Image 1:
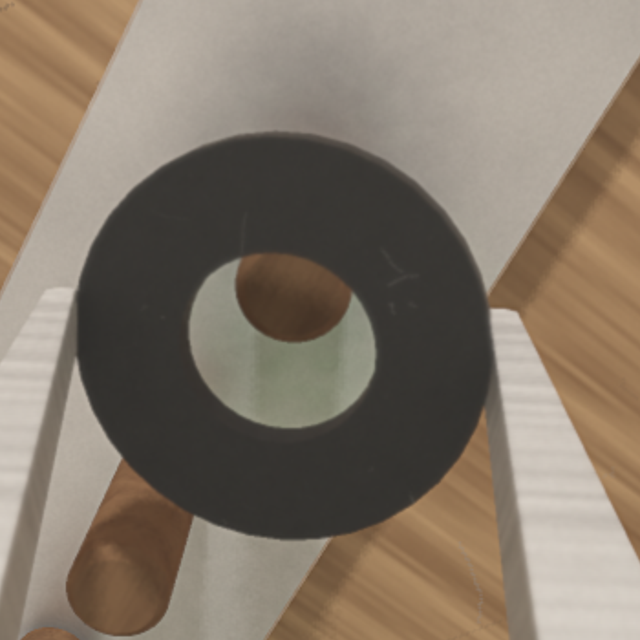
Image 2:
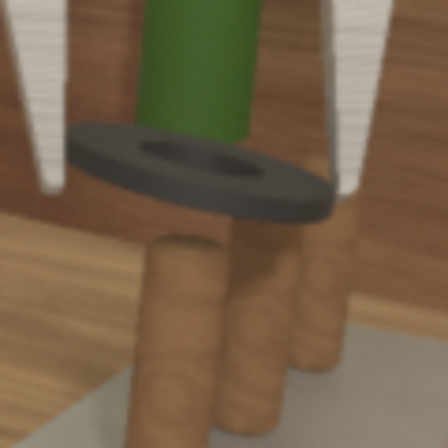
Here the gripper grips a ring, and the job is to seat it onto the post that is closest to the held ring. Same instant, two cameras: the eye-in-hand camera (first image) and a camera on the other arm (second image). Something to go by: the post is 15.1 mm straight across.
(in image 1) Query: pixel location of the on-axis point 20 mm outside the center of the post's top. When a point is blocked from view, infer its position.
[284, 341]
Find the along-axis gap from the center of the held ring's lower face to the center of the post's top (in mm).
10
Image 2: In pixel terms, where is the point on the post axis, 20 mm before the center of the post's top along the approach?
[201, 130]
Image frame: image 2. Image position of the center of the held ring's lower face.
[196, 183]
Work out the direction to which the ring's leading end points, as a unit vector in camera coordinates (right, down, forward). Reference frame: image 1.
[0.18, -0.31, 0.93]
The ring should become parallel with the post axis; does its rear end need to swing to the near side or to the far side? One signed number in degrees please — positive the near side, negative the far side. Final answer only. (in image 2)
1
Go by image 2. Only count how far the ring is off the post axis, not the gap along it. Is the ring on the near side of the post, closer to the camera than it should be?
No
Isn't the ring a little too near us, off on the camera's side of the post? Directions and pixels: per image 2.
No
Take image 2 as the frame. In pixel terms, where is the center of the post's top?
[189, 242]
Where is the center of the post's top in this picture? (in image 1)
[292, 290]
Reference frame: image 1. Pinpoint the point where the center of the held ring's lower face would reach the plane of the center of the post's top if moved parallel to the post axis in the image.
[287, 313]
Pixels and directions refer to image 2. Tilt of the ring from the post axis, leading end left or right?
left
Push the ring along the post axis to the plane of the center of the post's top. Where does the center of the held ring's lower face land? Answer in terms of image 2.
[190, 238]
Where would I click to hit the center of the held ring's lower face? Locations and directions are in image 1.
[282, 338]
